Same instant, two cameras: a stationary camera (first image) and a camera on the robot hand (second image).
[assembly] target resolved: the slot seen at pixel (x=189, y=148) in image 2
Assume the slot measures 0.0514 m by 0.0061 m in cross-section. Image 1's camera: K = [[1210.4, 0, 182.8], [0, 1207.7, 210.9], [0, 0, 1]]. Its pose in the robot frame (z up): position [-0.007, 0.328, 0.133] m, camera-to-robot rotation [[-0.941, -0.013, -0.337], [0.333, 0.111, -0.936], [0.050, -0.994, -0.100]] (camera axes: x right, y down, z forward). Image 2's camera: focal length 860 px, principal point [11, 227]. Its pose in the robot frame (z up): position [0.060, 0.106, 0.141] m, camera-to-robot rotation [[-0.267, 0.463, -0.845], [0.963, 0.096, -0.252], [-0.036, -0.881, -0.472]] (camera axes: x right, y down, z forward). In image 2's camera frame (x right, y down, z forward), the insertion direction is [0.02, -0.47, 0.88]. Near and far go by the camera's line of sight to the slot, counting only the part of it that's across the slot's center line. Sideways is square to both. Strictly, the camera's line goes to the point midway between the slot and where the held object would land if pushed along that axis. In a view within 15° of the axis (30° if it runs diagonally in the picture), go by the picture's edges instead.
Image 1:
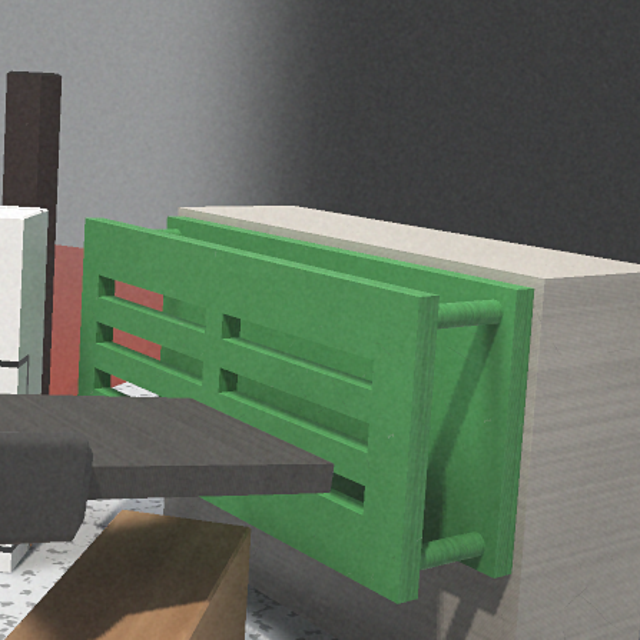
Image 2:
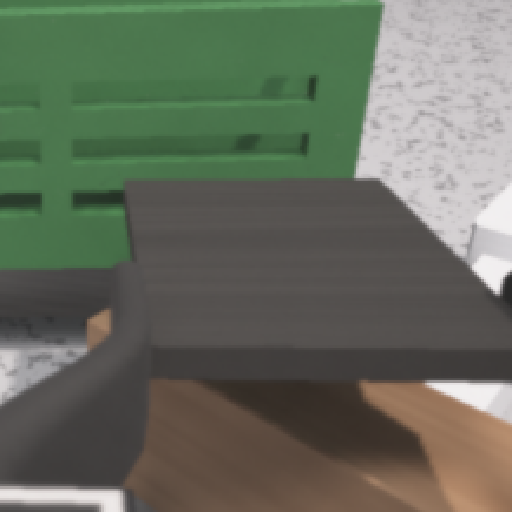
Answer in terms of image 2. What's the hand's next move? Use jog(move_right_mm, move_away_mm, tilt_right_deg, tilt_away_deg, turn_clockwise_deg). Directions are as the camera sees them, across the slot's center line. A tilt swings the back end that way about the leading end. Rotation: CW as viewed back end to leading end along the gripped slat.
jog(-7.4, -7.0, 0, 7, 0)
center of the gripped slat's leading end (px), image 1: [255, 441]
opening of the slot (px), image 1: [287, 406]
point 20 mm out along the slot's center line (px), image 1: [212, 416]
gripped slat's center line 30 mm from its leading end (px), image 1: [126, 441]
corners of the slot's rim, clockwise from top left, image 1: [219, 367], [369, 423], [367, 453], [218, 392]
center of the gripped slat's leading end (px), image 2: [249, 191]
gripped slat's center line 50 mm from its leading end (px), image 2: [310, 302]
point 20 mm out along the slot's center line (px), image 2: [205, 187]
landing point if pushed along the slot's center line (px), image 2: [233, 160]
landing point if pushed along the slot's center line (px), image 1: [315, 432]

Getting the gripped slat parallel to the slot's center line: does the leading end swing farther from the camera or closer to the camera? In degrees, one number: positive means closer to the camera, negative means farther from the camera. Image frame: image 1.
0

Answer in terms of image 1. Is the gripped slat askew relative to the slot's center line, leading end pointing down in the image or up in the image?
down
